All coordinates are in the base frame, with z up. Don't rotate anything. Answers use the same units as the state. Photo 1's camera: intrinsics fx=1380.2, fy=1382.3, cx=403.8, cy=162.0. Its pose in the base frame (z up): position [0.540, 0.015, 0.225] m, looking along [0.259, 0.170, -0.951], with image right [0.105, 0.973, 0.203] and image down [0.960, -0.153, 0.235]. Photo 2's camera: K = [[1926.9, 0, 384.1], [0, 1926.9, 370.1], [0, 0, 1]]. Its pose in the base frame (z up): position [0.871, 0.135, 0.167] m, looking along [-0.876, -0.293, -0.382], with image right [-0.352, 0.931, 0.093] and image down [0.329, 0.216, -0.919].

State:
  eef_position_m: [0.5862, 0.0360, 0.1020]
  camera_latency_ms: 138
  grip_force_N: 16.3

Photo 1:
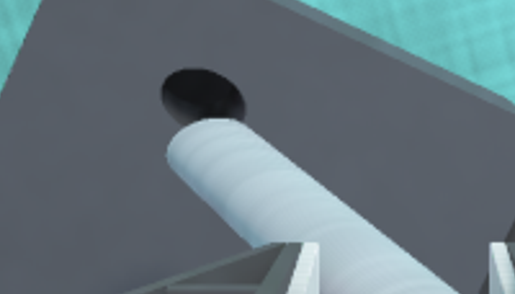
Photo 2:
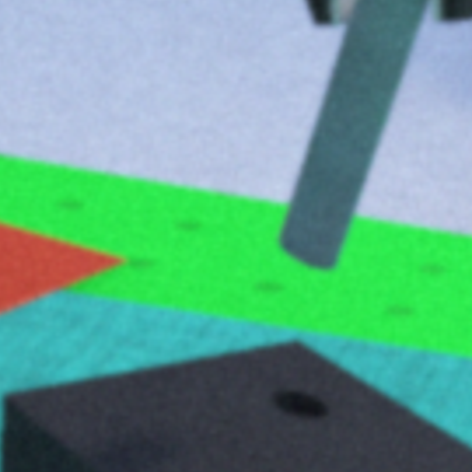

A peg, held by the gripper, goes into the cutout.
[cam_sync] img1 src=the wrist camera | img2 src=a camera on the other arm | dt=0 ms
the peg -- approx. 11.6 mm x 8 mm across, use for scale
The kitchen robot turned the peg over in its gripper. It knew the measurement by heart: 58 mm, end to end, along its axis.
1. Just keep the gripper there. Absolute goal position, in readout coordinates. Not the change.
[0.5862, 0.0360, 0.1020]
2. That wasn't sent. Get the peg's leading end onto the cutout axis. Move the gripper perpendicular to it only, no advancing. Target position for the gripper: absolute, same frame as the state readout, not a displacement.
[0.5859, 0.0369, 0.1020]
